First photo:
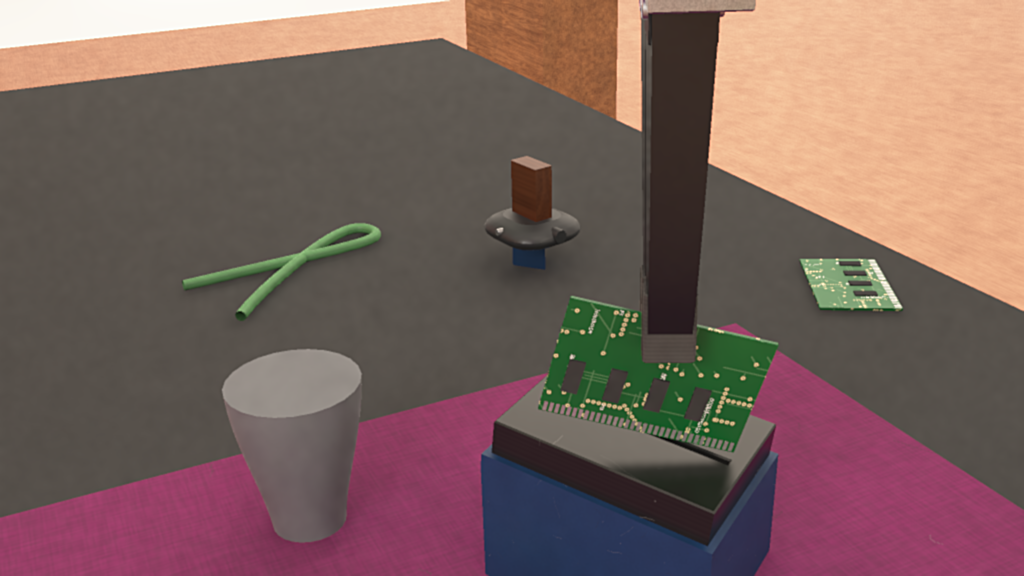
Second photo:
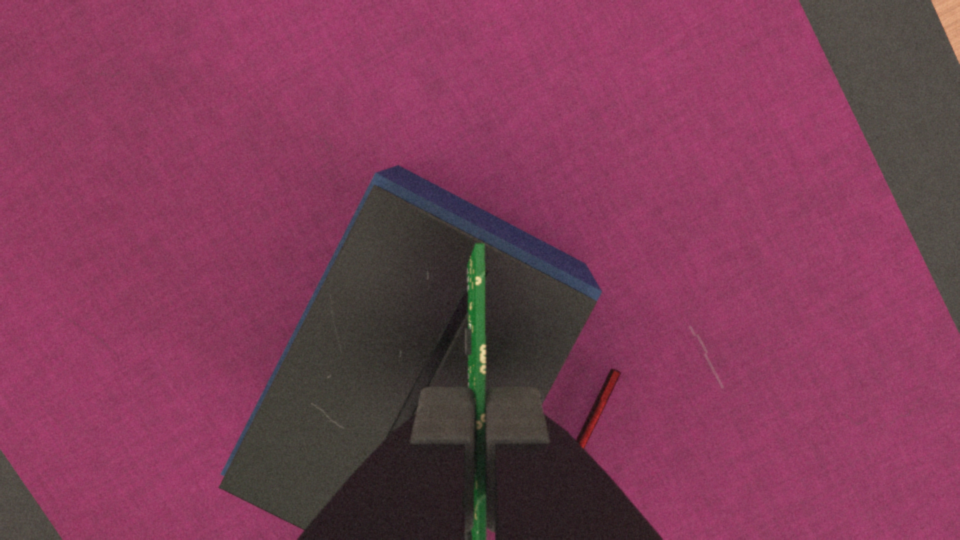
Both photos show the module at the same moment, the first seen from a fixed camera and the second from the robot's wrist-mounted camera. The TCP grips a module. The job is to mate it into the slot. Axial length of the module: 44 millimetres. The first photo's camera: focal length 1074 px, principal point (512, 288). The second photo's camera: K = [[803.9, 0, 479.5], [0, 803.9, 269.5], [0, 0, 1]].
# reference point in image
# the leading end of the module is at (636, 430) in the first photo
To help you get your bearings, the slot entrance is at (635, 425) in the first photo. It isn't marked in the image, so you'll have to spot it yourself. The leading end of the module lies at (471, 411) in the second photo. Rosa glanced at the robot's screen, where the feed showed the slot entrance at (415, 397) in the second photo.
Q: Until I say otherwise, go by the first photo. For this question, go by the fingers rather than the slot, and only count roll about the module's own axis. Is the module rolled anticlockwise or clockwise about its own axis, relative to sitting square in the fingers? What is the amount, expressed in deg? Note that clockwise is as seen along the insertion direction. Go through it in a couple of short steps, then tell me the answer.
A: Across its leading end, its midline runs from (541, 409) to (729, 450)
Square in the fingers, that would run from (541, 408) to (729, 451)
So it's rolled about 0°
=> 0°

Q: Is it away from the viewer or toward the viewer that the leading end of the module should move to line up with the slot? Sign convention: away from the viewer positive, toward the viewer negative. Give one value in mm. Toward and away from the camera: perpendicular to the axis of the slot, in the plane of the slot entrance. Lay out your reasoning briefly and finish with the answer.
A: The first photo: leading end at (636, 430), slot at (635, 425)
The second photo: leading end at (471, 411), slot at (415, 397)
Let g be the gap along the axis, d the offset away from the first photo's camera, and s the offset to the right in the first photo
s ≈ 0.3 mm
In the first photo it looks -1.4 mm out along the axis: 0.82 g + 0.57 d = -1.4
In the second photo it looks 13.2 mm across the axis (right is positive): -0.99 d - 0.12 s = 13.2
Solving: g = 7.6 mm, d = -13.4 mm
=> 13.4

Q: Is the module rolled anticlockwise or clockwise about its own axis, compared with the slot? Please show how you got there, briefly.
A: Across its leading end, its midline runs from (541, 409) to (729, 450)
Matched to the slot, that would run from (553, 385) to (723, 477)
So it's rolled about 28° anticlockwise
=> Anticlockwise

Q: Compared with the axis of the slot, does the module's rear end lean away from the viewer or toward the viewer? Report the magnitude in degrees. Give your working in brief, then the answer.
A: If it were straight, the module would be seen about 55° from end-on
It's seen about 55° from end-on
Its rear end leans 55 - 55 = 0°
=> 0°

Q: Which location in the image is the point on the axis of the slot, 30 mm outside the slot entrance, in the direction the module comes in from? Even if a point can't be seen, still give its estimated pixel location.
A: (647, 352)

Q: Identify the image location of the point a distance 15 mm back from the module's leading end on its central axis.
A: (648, 394)

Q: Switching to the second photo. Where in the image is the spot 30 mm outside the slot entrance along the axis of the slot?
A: (407, 432)

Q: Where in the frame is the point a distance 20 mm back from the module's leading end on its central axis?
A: (475, 420)

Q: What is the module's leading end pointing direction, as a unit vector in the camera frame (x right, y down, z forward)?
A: [-0.05, 0.08, 1.00]

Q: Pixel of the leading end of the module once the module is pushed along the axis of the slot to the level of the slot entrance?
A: (471, 403)

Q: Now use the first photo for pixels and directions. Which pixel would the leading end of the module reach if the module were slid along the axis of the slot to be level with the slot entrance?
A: (633, 448)

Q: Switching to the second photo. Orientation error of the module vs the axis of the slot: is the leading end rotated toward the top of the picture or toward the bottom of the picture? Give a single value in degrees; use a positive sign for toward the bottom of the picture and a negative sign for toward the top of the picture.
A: 9

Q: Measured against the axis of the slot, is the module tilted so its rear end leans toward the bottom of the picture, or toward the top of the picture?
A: Up
